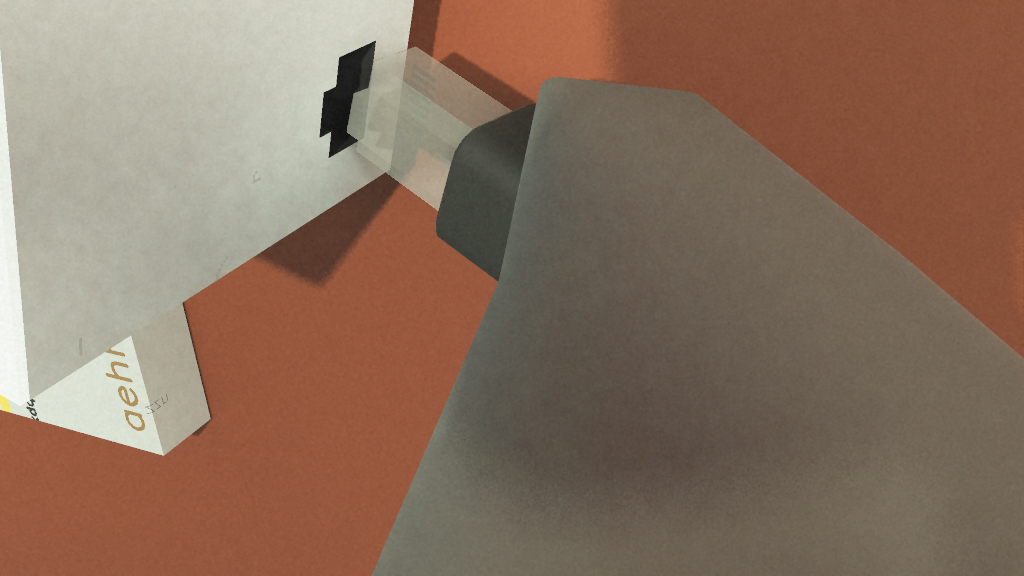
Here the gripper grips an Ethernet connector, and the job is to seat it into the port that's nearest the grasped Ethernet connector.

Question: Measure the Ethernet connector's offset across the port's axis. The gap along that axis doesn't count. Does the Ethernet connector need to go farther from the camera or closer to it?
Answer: Closer to the camera, by 2.2 mm.
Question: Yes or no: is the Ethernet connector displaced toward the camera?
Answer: No
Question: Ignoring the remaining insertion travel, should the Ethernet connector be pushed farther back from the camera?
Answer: No.
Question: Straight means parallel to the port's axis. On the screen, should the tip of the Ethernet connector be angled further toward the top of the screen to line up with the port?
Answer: No
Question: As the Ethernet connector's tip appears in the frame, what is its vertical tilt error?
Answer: Tip tilted up
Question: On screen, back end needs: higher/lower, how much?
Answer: Higher, 10.8°
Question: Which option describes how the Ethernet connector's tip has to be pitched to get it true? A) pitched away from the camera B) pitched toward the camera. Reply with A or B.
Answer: B
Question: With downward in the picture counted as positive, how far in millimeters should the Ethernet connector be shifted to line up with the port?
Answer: +1.5 mm
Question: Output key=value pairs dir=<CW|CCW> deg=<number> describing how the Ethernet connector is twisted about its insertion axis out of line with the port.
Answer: dir=CCW deg=3.0
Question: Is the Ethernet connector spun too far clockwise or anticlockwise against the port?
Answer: anticlockwise
